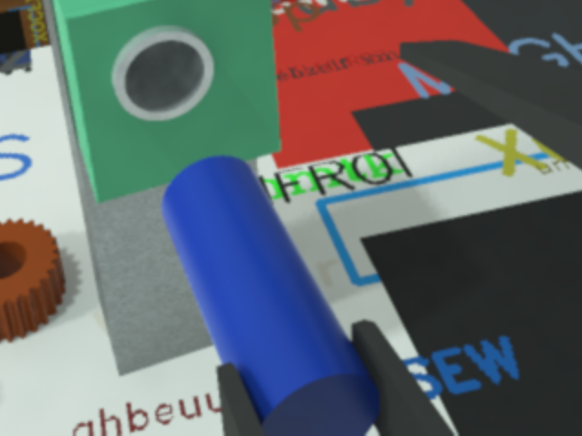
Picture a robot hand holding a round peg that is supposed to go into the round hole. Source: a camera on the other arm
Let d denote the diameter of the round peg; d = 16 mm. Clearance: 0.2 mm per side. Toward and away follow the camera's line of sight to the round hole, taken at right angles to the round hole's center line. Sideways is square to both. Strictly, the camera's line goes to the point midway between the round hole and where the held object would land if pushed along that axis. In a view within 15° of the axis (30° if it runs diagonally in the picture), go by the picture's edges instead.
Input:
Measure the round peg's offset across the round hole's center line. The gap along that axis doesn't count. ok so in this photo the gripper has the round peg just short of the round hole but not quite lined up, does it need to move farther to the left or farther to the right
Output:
farther to the right

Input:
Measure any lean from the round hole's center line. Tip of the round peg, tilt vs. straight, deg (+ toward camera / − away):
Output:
2°

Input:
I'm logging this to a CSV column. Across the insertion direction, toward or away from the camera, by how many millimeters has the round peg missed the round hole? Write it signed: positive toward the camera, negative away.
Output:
3

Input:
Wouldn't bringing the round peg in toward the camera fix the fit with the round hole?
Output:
No

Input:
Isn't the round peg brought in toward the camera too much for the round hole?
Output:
Yes
